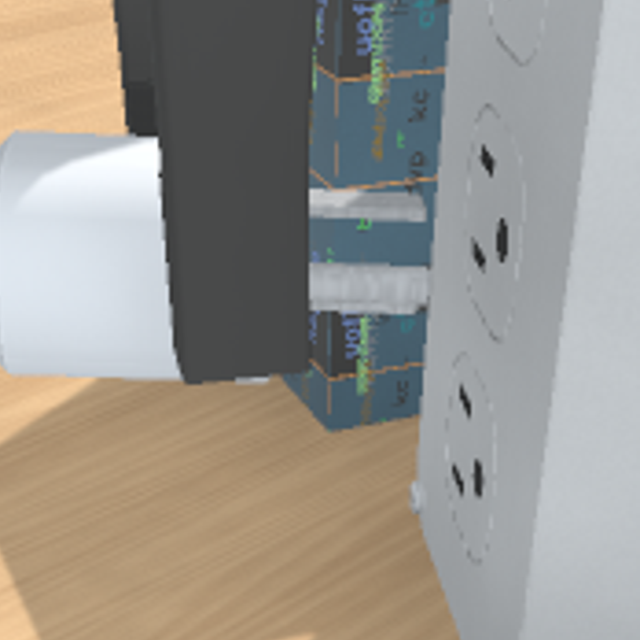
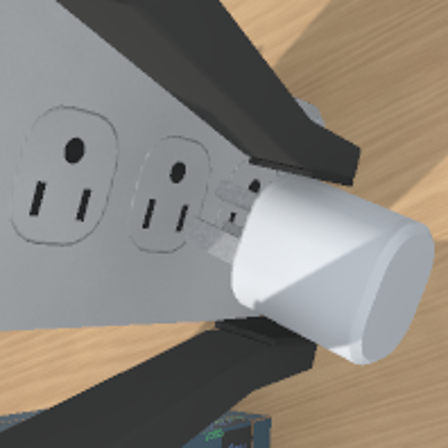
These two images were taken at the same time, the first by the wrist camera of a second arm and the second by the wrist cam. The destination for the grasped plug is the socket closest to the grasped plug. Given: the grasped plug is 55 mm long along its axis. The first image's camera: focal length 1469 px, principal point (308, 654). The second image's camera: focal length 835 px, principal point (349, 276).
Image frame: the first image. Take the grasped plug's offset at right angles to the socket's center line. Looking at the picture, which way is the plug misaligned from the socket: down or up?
Down
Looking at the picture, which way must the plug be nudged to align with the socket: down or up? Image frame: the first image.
Up
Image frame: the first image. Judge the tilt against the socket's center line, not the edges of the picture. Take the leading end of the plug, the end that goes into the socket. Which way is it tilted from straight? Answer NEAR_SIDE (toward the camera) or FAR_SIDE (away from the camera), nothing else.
NEAR_SIDE
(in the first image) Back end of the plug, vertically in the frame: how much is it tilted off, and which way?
4°, up
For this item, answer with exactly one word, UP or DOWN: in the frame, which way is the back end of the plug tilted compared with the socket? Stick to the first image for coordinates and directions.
UP
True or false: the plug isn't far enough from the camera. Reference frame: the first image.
False
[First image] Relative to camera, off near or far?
Far
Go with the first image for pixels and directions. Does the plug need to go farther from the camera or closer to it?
Closer to the camera, by 3 mm.
